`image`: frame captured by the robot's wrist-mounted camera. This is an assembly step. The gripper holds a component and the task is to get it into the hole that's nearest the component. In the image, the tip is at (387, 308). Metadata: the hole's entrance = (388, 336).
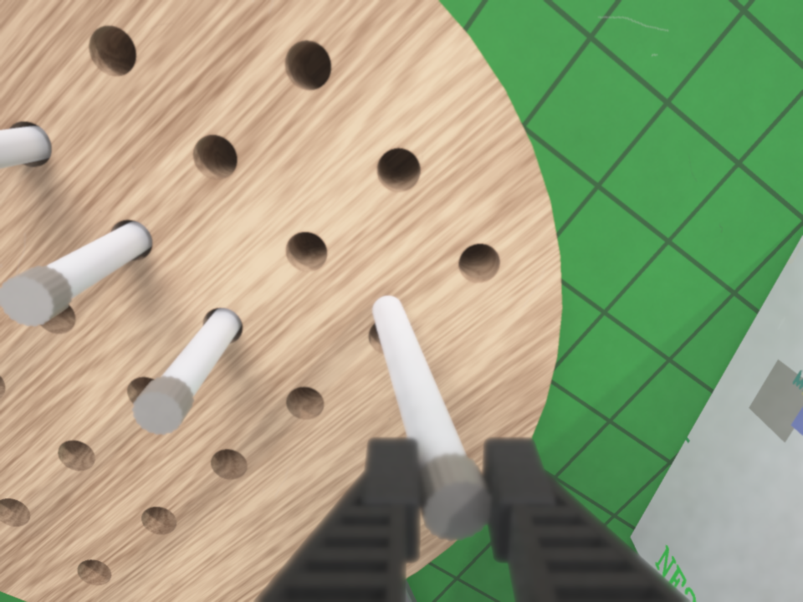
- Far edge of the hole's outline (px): (386, 354)
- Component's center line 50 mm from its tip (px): (419, 399)
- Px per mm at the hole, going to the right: 3.6
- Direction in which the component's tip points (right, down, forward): [-0.16, -0.33, 0.93]
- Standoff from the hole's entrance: 0.0020 m
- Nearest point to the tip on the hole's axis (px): (388, 339)
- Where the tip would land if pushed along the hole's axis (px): (387, 306)
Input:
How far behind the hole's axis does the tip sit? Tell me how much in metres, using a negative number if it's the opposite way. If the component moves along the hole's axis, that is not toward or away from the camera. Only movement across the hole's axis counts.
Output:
-0.0091
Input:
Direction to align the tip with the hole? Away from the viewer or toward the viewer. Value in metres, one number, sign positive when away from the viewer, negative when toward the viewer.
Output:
0.0091
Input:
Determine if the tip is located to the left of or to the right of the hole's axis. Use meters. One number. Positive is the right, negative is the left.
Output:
-0.0009
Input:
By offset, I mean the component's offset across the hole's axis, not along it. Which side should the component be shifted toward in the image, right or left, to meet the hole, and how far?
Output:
Right, 0.9 mm
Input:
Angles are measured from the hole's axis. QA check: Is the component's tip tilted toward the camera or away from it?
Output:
The tip is tilted 2° away from the camera.
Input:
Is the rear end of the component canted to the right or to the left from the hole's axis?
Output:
Right
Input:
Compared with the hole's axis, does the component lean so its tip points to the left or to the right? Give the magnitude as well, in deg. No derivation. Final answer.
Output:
Left, 9°
